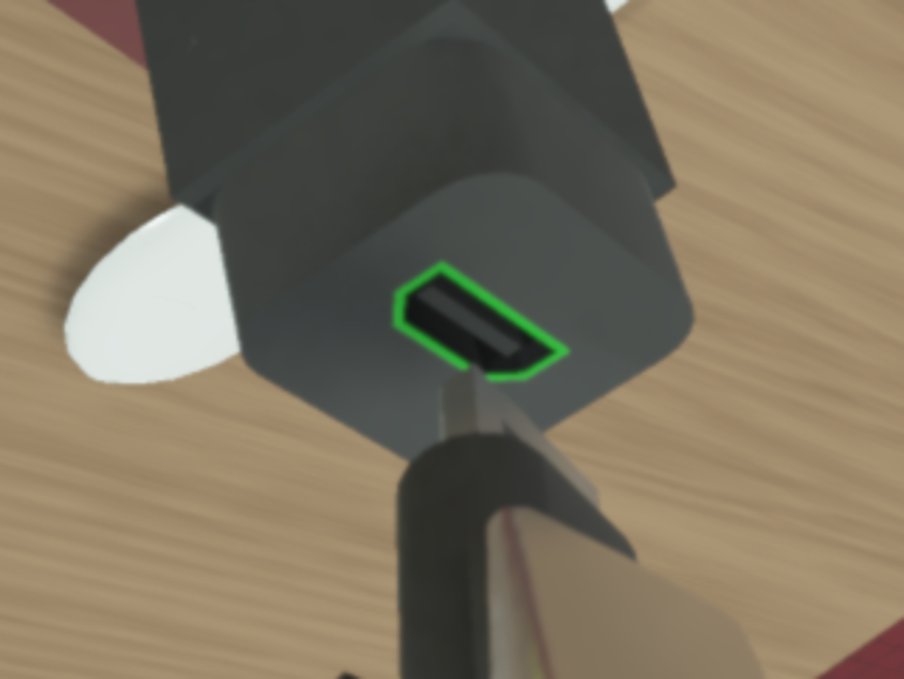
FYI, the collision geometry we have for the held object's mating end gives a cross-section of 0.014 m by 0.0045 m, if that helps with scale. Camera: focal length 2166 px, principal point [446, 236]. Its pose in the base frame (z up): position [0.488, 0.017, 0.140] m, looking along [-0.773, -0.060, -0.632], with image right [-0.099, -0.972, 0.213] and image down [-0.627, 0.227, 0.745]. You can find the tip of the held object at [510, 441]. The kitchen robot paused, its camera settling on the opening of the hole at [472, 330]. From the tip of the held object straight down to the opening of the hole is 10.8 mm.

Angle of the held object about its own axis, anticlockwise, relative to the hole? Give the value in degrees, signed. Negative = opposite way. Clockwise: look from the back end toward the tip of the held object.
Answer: -1
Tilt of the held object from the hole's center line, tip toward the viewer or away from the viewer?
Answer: Away
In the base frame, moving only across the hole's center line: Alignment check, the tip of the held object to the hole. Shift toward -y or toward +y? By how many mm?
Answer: 0 mm
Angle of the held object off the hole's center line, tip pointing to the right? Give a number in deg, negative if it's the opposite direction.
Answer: 7
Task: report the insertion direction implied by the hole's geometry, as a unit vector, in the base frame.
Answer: [0.00, 0.00, -1.00]
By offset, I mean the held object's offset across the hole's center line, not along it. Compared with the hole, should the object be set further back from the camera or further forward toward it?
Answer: Further back
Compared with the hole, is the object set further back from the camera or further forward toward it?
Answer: Further forward
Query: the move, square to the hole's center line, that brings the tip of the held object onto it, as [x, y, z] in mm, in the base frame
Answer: [-1.2, 0.3, 0.0]
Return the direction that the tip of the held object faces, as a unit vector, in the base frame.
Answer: [-0.29, -0.14, -0.95]
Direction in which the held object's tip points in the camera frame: [-0.03, -0.55, 0.83]
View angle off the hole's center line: 53°
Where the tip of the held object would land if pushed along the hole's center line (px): [475, 319]
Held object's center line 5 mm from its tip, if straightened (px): [527, 501]
